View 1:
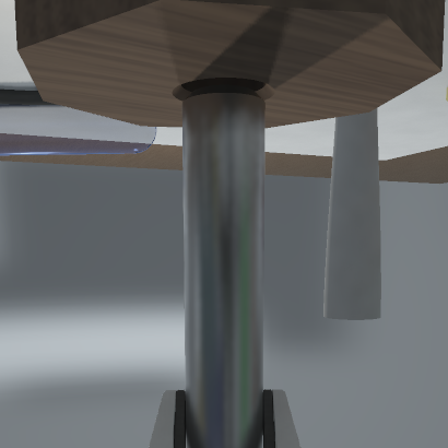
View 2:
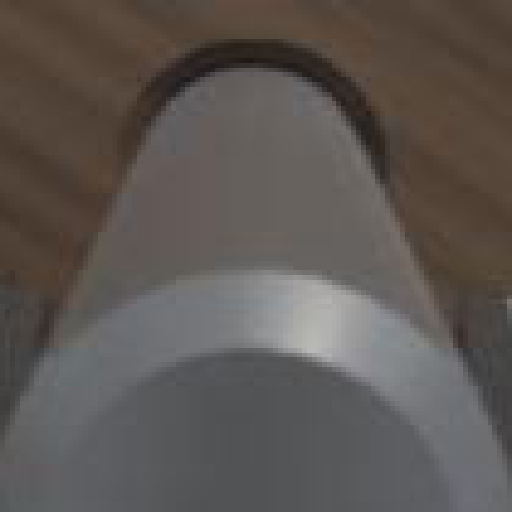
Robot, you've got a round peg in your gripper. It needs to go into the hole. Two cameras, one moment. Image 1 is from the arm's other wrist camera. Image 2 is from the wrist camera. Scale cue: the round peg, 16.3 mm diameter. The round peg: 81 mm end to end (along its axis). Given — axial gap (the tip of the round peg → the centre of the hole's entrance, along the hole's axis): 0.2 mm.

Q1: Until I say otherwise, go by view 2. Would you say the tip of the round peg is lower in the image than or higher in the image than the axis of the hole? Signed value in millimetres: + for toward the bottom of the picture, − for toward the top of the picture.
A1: 0.1

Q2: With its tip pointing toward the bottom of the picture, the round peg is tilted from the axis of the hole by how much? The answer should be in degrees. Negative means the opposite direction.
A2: 0
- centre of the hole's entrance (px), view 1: (223, 93)
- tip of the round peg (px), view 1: (223, 94)
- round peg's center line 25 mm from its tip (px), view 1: (223, 224)
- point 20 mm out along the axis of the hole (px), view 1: (224, 198)
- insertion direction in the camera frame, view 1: [-0.01, -0.99, -0.13]
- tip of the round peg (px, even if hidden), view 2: (251, 178)
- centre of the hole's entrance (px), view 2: (251, 176)
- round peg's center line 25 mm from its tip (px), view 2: (251, 237)
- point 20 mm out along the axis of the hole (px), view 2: (249, 221)
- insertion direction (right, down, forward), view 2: [-0.02, 0.08, 1.00]
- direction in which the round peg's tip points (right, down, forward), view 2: [-0.02, 0.08, 1.00]
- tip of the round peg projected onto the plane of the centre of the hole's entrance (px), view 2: (251, 177)
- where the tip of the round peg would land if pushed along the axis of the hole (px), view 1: (223, 93)
